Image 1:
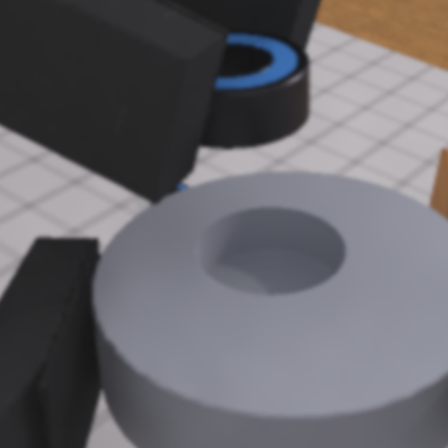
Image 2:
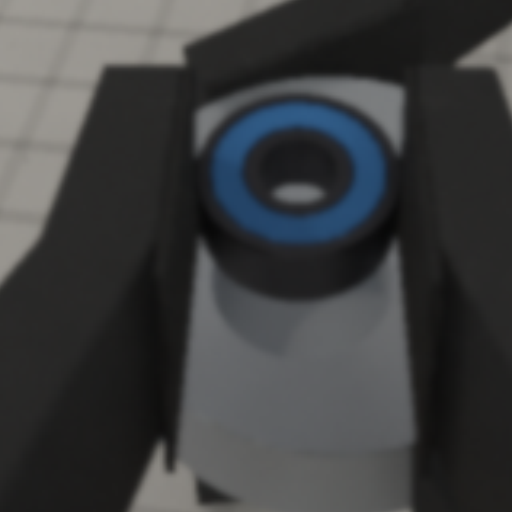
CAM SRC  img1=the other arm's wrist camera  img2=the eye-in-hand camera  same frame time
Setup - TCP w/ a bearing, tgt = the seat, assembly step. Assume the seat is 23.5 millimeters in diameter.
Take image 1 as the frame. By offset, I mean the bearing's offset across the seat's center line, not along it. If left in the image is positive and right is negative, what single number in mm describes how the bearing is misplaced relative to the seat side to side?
+6 mm

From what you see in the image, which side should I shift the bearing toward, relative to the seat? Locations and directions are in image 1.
The right

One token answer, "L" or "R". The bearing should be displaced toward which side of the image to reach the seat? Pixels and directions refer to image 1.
R

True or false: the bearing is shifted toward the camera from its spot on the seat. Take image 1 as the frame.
False
